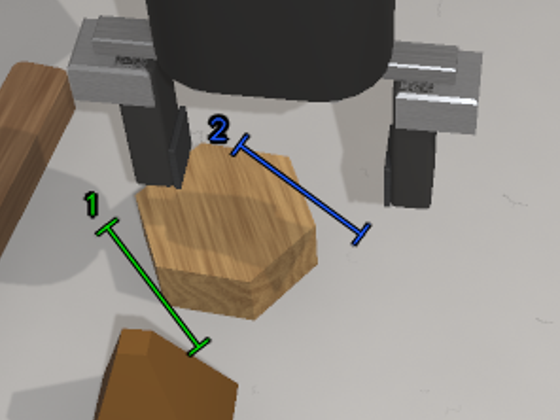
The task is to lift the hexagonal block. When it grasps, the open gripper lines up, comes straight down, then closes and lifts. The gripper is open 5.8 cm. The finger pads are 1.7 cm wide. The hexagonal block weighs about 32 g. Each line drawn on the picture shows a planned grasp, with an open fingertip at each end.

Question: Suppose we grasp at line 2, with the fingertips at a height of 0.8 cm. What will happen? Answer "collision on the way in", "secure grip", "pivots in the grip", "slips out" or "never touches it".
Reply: slips out
